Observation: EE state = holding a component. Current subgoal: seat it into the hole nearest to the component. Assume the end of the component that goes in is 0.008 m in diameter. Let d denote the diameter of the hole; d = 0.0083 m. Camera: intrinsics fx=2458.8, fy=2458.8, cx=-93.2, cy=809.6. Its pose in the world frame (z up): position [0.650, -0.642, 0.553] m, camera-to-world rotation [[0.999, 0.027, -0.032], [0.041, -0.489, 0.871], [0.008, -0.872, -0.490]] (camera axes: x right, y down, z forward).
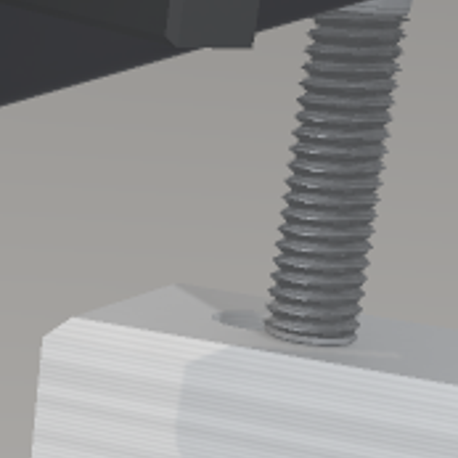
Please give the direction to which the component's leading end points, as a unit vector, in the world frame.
[-0.08, -0.09, -0.99]

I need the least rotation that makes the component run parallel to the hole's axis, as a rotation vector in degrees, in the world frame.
[-1, -1, 0]

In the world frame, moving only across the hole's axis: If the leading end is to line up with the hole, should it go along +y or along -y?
+y

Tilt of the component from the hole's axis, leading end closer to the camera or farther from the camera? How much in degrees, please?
farther, 1°

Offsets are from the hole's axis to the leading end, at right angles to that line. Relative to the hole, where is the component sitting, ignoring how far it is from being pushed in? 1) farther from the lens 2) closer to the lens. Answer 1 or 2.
2

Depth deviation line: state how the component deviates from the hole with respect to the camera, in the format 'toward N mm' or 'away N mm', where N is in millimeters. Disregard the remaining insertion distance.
toward 5.3 mm

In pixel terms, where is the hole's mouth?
(260, 321)

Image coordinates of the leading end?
(309, 335)

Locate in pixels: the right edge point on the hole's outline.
(309, 326)

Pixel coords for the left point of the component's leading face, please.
(263, 329)

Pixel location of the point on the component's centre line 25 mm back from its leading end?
(358, 21)

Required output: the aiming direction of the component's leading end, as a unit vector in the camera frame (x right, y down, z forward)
[-0.09, 0.91, 0.41]

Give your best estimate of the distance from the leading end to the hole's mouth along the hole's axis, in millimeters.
0.3 mm

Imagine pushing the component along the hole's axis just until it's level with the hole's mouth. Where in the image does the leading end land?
(309, 338)

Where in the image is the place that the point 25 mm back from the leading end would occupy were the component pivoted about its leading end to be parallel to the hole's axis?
(352, 20)

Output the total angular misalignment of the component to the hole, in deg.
2°
